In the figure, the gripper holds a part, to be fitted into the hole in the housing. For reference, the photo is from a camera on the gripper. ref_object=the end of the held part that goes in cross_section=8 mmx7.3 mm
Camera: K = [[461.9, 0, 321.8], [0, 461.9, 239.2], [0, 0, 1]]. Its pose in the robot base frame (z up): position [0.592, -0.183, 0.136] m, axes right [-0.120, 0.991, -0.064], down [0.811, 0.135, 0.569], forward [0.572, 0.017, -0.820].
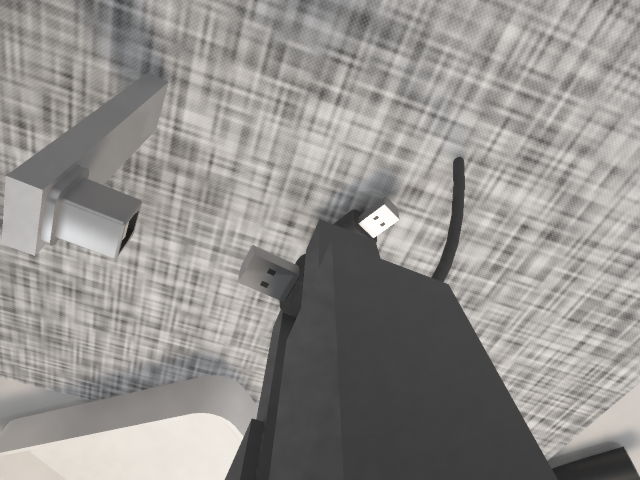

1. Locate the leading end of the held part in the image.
(246, 260)
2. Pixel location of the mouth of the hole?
(129, 230)
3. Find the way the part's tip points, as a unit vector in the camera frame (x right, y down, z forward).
[-0.87, -0.42, -0.27]
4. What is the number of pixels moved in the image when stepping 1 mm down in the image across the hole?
4.6
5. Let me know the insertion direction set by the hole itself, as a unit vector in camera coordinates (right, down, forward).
[-0.91, -0.38, -0.19]
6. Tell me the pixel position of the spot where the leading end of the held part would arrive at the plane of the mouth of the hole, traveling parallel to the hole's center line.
(134, 216)
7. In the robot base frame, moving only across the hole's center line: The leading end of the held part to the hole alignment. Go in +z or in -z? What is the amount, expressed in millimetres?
+z, 1.1 mm
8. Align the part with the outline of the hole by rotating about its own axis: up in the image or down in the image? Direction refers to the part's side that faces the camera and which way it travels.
Down
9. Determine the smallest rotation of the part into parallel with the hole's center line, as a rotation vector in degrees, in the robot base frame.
[2, -1, 5]
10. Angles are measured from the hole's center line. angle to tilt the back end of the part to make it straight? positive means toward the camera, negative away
+5°
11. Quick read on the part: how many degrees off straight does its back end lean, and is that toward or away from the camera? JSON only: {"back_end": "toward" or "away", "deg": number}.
{"back_end": "away", "deg": 5}
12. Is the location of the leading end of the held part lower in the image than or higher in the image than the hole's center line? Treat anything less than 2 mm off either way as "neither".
Higher
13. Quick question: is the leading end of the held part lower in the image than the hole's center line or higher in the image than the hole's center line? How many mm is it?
Higher, 3.1 mm
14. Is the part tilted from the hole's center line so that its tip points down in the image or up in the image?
Up
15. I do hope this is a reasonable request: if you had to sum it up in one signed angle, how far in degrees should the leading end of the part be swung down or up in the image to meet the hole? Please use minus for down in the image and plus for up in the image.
-2°
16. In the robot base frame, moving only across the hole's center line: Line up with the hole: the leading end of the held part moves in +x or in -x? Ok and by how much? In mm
+x, 2.9 mm
